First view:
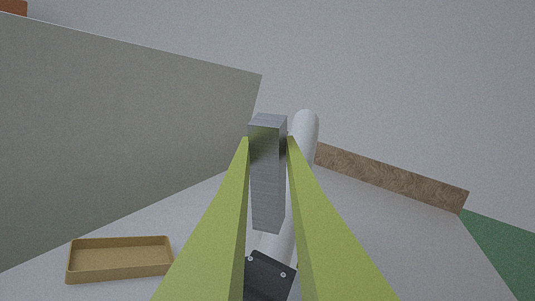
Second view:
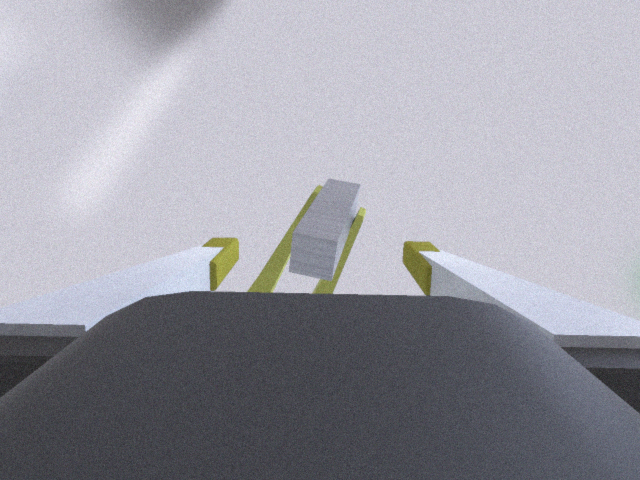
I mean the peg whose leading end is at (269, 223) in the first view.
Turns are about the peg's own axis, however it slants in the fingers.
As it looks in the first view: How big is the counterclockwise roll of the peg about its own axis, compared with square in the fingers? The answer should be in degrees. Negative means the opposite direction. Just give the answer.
-18
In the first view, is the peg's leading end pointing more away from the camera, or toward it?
Away
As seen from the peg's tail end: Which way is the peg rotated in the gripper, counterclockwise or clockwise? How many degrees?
Clockwise, 18°
